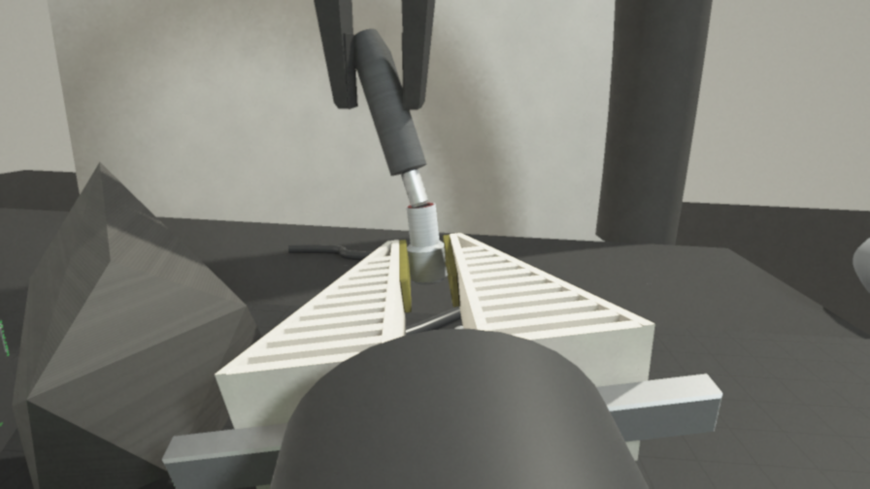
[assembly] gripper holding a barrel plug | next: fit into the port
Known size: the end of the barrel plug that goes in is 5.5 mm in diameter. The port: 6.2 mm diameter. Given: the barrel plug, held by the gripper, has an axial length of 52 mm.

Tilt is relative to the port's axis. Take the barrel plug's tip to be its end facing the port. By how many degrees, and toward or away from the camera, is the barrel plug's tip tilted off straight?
13 degrees, toward the camera.
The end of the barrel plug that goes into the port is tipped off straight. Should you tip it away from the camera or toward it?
away
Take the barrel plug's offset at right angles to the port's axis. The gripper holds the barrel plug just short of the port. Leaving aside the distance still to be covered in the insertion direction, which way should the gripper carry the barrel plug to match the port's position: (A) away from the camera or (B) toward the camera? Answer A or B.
A
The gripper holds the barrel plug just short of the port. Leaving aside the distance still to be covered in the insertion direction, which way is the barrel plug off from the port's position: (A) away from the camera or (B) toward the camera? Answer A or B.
B
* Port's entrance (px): (420, 205)
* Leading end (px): (420, 205)
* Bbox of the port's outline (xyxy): [410, 203, 430, 207]
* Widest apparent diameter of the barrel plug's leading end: 13 px
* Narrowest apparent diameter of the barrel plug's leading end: 0 px
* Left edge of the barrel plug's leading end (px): (414, 207)
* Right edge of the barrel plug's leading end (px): (426, 203)
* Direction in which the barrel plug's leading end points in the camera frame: [0.31, 0.95, 0.05]
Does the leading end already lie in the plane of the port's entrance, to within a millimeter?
Yes
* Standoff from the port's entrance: 0.7 mm
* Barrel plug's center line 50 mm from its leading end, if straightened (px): (400, 25)
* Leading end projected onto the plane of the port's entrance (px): (420, 207)
